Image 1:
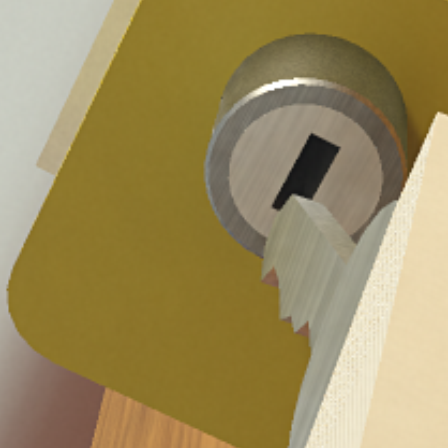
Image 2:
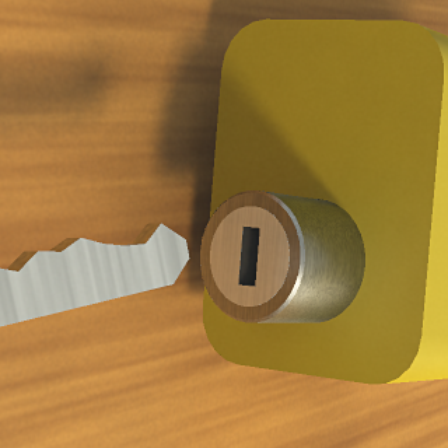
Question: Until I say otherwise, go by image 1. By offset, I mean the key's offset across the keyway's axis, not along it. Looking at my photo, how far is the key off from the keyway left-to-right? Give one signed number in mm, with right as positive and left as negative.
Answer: -1.0 mm
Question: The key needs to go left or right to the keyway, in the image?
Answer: Right
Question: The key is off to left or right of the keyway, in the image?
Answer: Left
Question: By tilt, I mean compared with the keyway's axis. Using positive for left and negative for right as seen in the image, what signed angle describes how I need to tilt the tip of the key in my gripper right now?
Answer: -11°
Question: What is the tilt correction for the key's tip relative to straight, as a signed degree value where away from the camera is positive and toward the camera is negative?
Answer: -11°
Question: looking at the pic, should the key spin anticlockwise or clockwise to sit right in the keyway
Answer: clockwise
